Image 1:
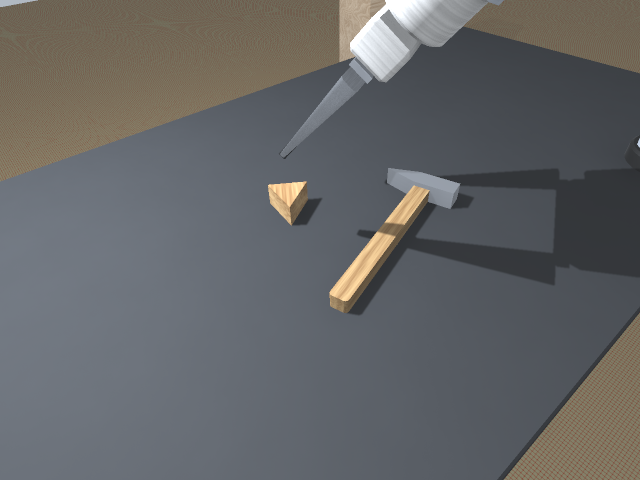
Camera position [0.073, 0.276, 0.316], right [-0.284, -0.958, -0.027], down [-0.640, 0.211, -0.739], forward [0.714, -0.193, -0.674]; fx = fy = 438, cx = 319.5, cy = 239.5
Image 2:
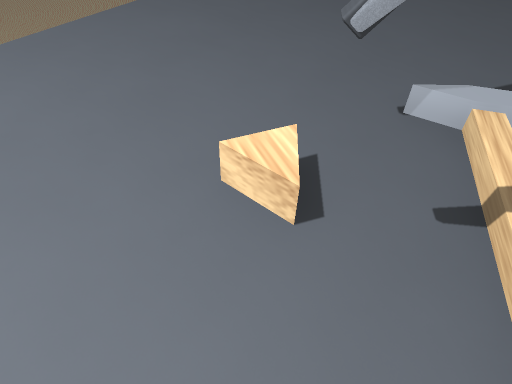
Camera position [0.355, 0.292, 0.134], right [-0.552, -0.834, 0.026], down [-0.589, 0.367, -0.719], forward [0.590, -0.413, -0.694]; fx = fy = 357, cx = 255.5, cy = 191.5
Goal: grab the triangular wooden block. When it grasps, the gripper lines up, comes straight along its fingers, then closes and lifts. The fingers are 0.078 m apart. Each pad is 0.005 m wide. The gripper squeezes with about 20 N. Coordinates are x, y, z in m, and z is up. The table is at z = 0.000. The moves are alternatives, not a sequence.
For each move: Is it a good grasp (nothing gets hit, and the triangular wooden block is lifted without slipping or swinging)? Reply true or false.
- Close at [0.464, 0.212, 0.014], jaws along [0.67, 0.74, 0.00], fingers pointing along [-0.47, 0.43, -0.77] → true
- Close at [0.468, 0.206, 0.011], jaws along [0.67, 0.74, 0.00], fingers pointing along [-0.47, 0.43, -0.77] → true
